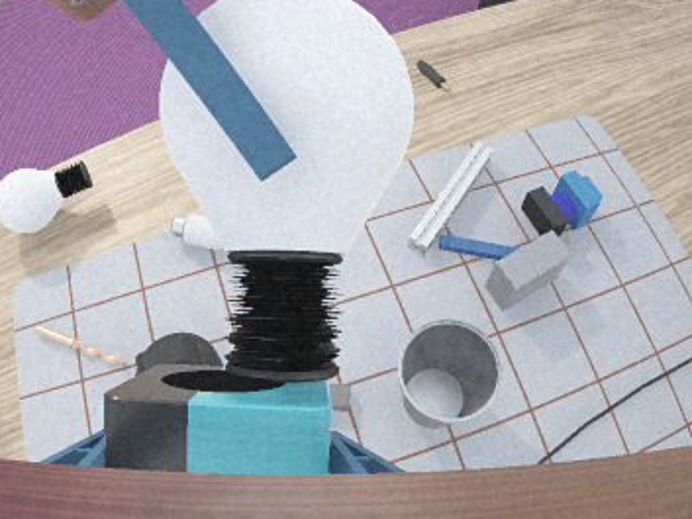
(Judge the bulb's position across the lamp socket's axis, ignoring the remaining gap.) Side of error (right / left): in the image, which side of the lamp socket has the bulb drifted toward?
Right
